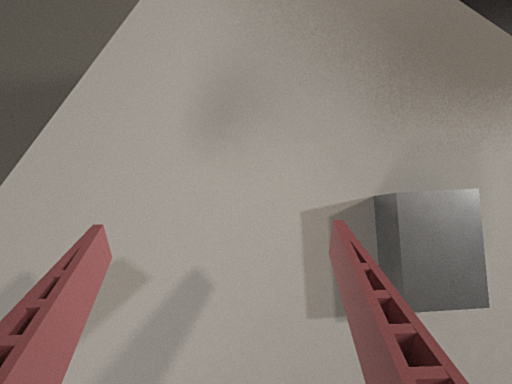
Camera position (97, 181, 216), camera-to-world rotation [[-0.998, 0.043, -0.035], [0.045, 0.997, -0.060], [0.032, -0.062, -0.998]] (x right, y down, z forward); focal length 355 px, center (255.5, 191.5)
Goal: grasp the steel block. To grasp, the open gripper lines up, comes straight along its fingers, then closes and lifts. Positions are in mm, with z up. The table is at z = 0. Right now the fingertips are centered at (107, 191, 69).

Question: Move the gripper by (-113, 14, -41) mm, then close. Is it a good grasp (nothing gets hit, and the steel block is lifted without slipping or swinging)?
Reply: Yes

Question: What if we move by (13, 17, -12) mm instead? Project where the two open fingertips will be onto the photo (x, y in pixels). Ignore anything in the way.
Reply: (90, 280) and (298, 275)

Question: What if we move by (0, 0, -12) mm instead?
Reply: (118, 239) and (324, 235)

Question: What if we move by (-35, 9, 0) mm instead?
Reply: (195, 258) and (414, 253)

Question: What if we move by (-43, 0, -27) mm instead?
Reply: (218, 232) and (403, 229)
